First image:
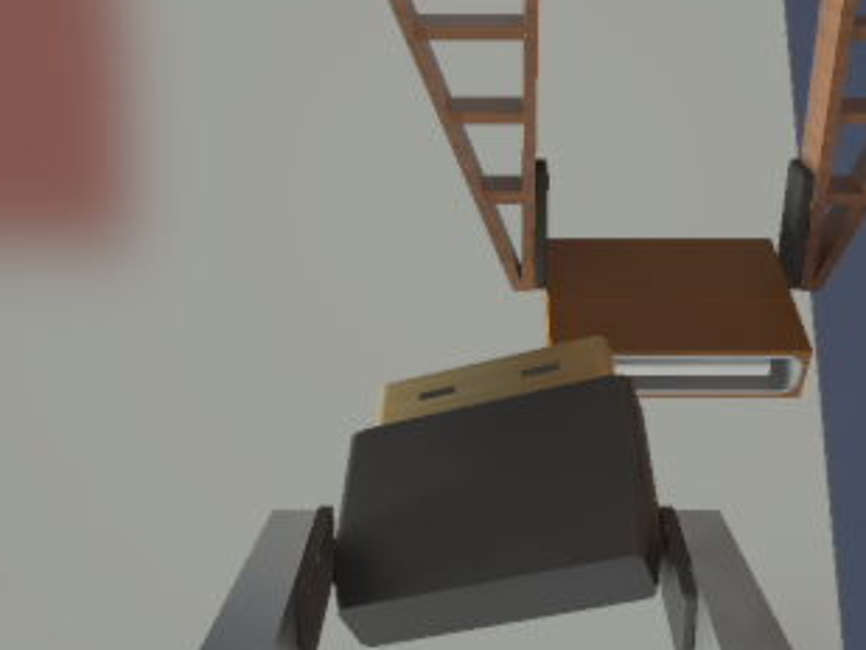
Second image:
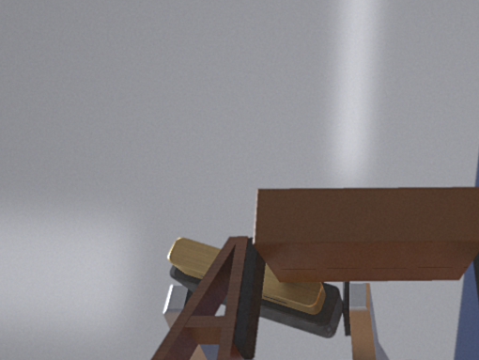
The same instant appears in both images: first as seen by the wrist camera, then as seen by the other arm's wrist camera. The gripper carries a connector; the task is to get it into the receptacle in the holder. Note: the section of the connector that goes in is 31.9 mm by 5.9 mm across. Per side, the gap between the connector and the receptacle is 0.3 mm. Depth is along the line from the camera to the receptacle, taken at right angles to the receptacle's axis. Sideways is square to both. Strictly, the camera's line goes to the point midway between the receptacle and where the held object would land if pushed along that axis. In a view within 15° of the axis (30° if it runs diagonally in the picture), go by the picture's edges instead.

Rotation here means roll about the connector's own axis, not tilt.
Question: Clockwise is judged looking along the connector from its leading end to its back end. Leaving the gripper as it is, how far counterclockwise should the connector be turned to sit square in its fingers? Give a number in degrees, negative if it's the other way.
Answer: 18

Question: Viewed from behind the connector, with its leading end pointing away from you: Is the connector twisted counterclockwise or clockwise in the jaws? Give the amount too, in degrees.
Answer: 18° counterclockwise

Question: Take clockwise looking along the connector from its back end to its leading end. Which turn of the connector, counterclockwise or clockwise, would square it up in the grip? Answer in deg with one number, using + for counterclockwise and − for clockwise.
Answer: -18

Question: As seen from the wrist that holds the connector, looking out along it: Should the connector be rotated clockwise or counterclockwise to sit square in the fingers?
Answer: clockwise
